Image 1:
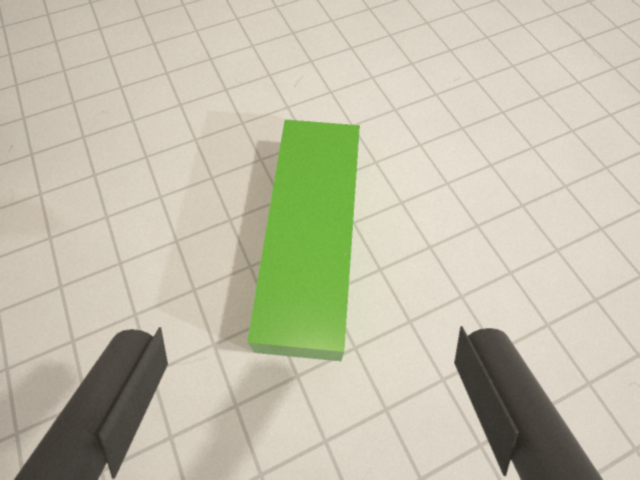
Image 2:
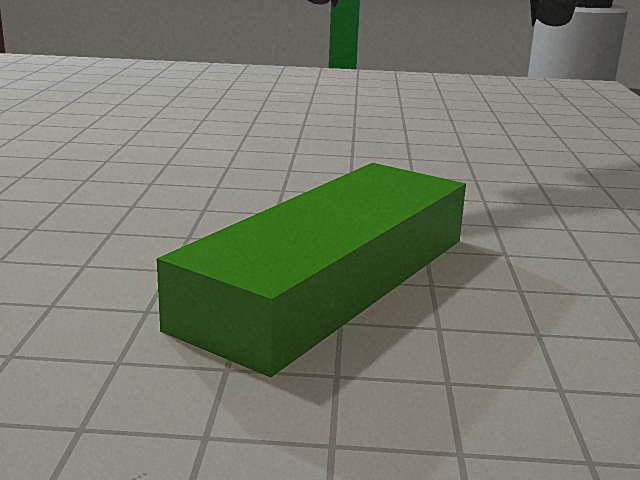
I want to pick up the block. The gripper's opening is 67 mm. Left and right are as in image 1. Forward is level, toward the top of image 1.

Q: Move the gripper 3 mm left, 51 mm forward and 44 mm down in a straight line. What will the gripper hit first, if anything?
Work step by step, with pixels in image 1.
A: Path of the gripper's tip: [311, 345] to [304, 231]
Height above the table: 72 mm to 28 mm
Nothing is in the way.
Answer: Nothing
